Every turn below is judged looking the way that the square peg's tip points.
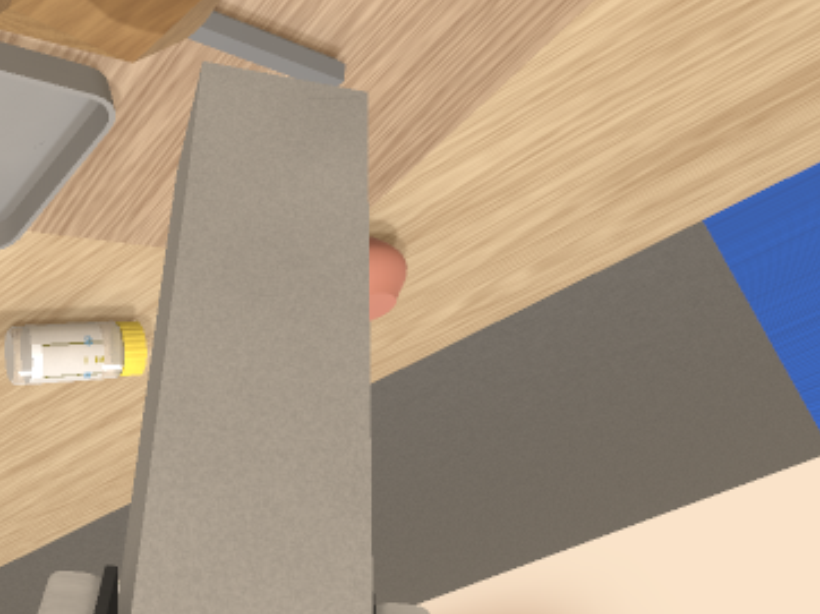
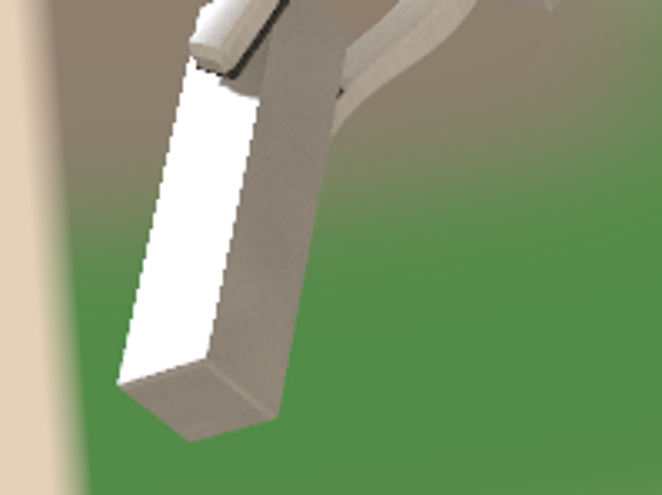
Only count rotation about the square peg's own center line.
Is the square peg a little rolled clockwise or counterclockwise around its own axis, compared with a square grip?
clockwise

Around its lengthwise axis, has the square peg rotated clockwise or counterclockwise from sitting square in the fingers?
clockwise
